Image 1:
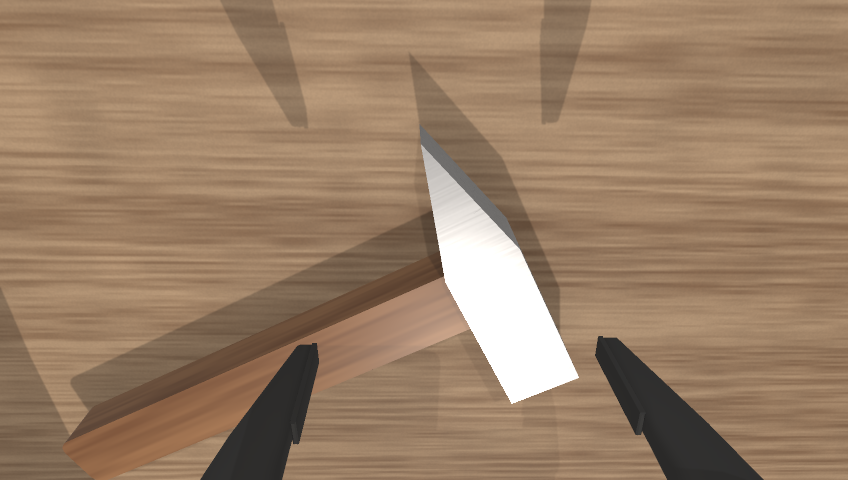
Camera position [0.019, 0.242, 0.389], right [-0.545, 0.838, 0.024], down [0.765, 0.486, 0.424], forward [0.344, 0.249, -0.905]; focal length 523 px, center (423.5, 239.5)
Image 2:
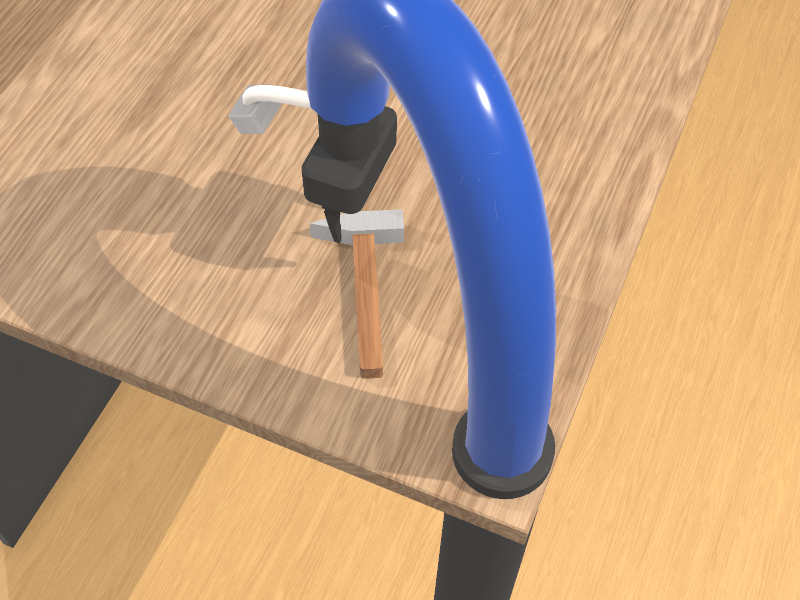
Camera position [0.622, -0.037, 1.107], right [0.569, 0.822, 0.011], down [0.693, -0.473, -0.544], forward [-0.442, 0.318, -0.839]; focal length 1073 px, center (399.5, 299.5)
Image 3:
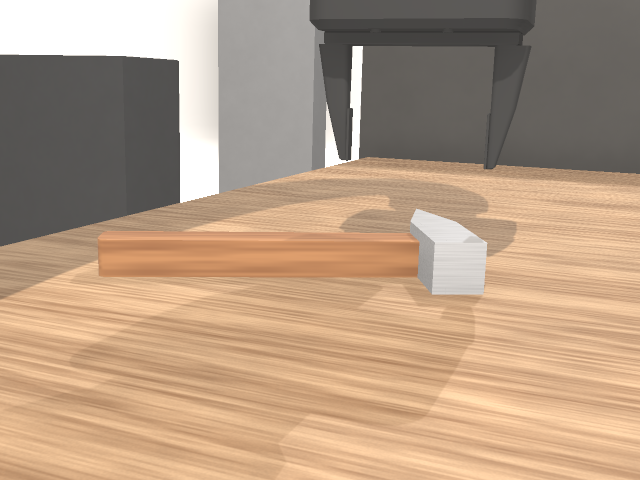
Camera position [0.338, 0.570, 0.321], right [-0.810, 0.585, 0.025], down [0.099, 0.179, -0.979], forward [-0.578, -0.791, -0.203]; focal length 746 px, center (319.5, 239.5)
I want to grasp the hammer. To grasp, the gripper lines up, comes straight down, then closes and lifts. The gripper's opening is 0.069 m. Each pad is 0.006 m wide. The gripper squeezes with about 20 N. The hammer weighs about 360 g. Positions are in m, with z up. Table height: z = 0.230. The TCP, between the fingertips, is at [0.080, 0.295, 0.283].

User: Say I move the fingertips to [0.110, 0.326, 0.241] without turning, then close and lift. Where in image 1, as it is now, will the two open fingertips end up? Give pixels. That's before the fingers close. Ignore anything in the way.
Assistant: [373, 376] and [567, 371]

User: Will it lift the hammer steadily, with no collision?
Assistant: No
